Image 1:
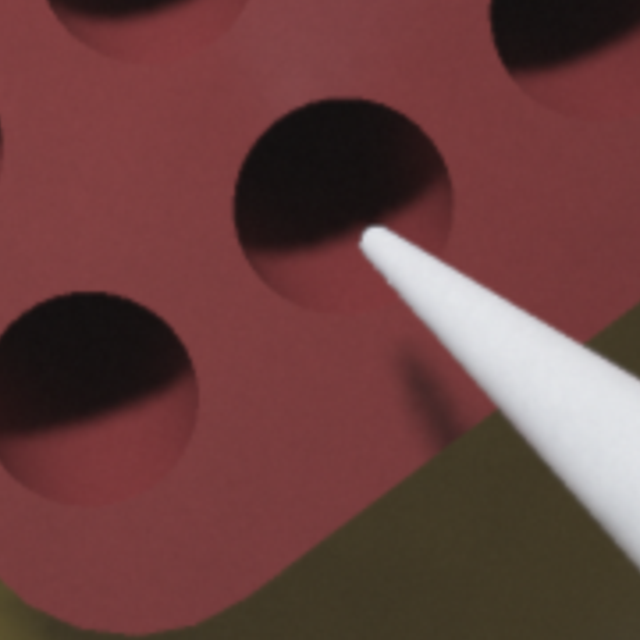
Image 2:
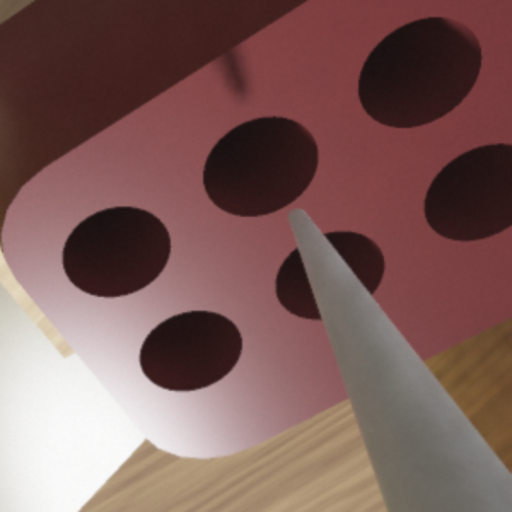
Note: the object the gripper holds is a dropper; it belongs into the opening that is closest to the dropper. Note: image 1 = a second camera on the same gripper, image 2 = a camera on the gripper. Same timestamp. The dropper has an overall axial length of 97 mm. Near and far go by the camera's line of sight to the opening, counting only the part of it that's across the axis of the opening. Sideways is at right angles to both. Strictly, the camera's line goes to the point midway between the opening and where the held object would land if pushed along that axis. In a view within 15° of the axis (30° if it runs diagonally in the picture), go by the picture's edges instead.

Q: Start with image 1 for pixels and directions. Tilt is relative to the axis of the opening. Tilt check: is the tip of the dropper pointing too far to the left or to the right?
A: left
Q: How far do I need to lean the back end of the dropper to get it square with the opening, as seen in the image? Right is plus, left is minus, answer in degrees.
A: -11.7°
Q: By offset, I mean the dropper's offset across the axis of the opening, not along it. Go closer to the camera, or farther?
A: Farther.
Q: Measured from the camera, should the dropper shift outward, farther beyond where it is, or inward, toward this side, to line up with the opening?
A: Outward
